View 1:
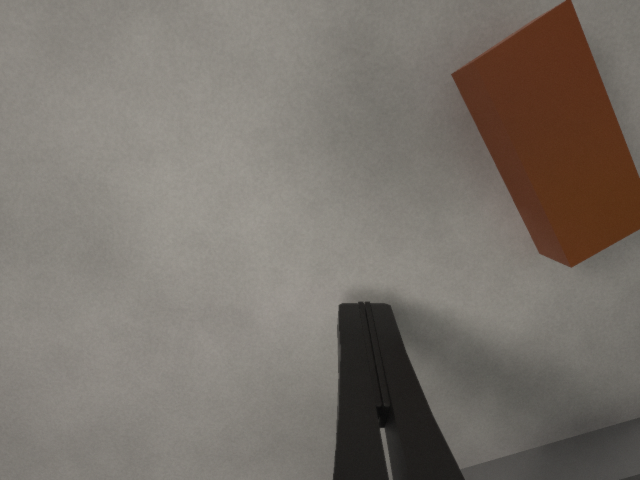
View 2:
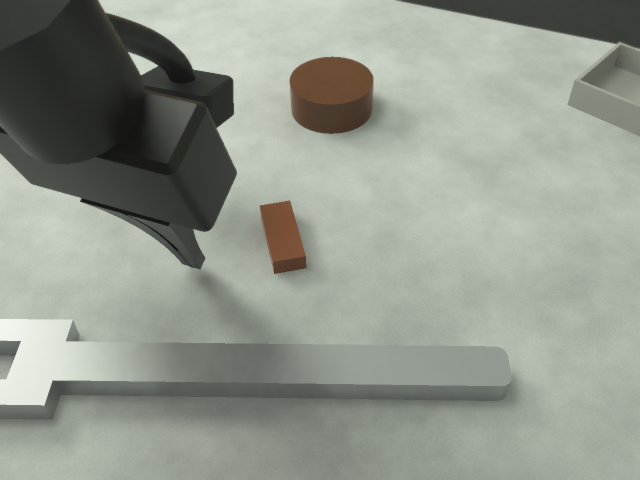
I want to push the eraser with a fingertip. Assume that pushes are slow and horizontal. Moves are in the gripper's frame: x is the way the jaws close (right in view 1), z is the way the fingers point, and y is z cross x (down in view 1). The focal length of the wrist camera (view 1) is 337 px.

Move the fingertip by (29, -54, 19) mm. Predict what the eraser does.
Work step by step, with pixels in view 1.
The push goes from (362, 312) to (518, 57).
In view 1, it goes mostly up.
The center of mass is at (552, 146).
The push's line passes left of the center of mass.
Pushing up, left of the center of mass, turns it clockwise.
Answer: It slides, and turns clockwise by about 30° (seen from above).
